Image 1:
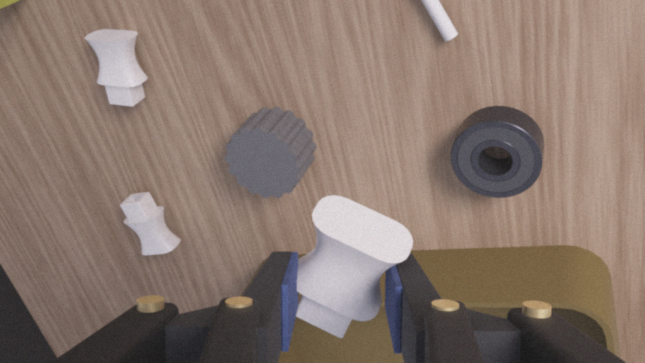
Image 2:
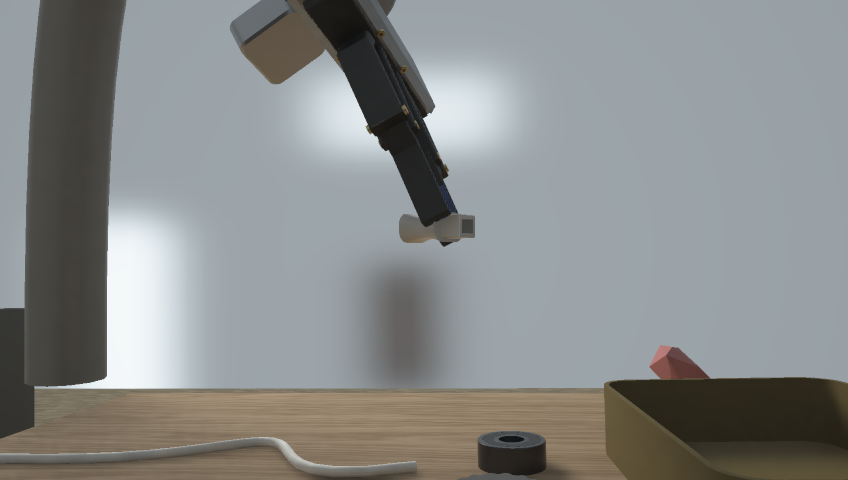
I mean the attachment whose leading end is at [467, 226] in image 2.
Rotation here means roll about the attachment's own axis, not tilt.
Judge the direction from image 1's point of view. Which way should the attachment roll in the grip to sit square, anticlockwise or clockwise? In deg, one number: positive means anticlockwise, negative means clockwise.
+19

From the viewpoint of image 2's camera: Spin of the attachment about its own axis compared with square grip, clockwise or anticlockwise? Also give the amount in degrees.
19 deg anticlockwise

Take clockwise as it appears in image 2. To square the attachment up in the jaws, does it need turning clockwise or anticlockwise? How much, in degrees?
19 deg clockwise
